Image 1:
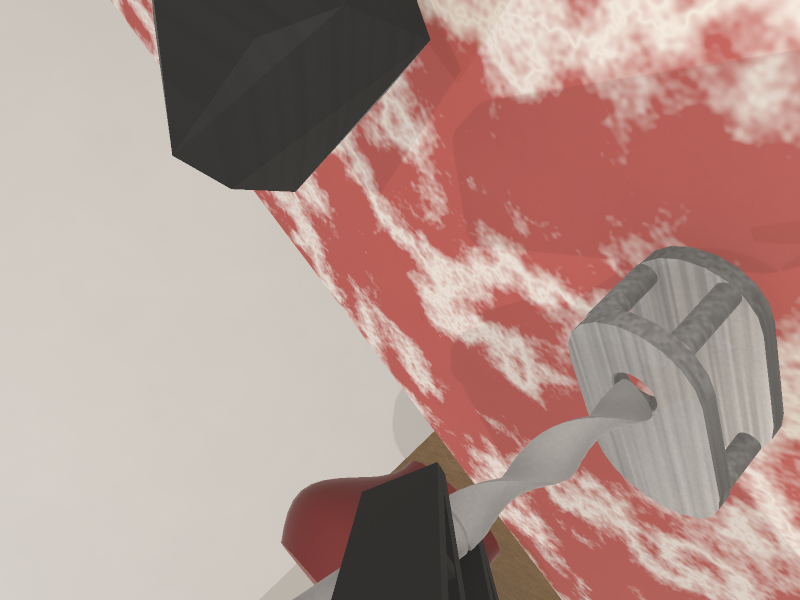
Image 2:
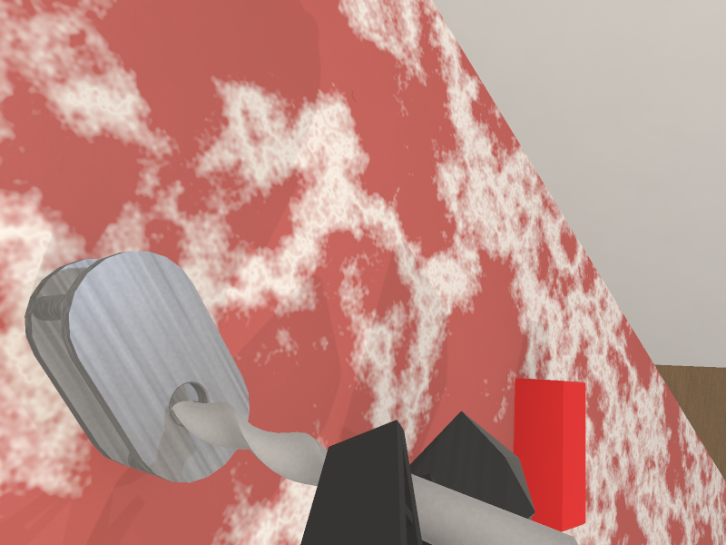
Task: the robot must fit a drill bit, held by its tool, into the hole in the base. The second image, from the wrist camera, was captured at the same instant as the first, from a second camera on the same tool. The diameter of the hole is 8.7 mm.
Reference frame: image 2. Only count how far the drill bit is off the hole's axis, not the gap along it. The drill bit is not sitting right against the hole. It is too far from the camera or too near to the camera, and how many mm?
Too near to the camera, by 0.8 mm.
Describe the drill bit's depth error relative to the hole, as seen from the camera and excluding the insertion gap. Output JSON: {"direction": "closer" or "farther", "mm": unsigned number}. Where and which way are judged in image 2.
{"direction": "closer", "mm": 0.8}
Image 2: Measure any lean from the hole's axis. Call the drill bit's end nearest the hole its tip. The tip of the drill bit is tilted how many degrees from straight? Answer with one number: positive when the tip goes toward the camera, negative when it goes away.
+12°
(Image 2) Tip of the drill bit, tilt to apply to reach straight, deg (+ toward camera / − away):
-12°
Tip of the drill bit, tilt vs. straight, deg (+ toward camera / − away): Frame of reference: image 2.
12°
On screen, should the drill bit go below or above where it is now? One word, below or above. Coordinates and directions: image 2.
above
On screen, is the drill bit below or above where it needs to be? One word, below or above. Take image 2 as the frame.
below
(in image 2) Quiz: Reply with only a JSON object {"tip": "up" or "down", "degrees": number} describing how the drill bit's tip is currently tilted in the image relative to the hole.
{"tip": "up", "degrees": 9}
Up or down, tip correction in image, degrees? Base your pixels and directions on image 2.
Down 9°
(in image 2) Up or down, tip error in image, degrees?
Up 9°
